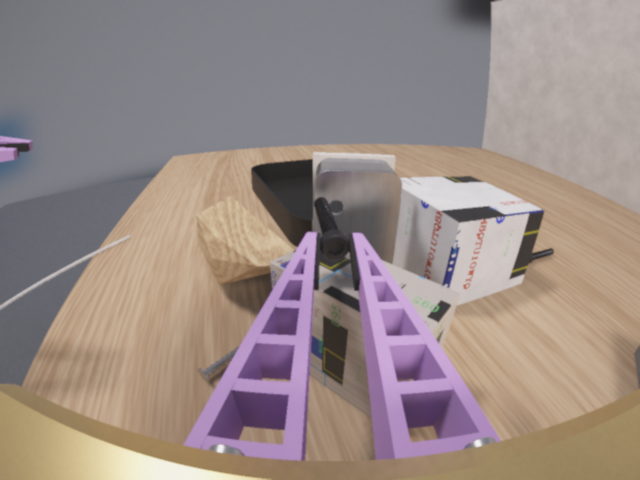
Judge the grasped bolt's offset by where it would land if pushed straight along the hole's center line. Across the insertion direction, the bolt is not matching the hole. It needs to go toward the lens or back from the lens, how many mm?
Back from the lens, 8 mm.
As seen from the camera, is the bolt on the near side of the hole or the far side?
near
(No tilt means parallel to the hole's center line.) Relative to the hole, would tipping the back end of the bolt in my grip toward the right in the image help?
No
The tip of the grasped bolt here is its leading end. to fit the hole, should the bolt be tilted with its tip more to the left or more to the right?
right
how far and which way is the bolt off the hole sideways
9 mm left
